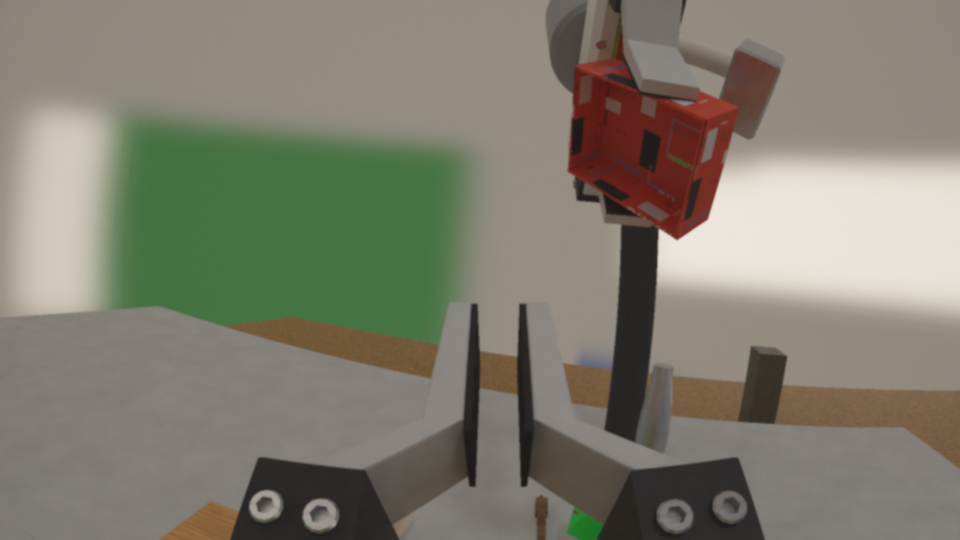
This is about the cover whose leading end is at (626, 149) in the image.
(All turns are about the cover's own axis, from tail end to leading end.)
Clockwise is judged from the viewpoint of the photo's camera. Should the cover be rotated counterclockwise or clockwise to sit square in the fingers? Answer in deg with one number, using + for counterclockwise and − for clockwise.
-9

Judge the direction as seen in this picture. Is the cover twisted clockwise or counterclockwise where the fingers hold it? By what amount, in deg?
9° counterclockwise
